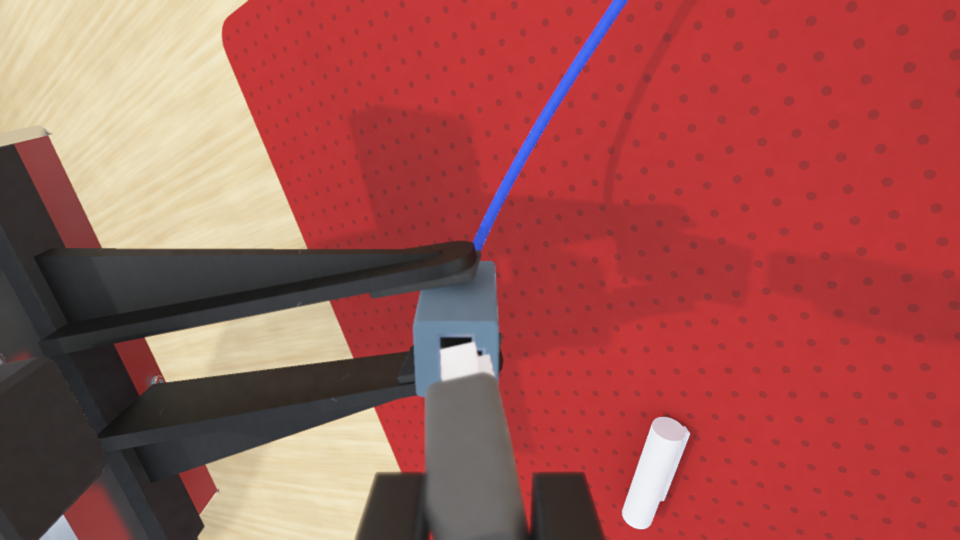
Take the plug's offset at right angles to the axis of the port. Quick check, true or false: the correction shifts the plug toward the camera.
False
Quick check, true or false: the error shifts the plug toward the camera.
True
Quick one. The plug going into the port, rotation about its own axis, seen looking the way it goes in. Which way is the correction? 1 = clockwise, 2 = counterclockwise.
1
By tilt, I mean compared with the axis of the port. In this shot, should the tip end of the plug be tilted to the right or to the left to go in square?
It should be tilted to the right.
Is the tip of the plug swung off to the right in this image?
No.
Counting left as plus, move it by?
2 mm
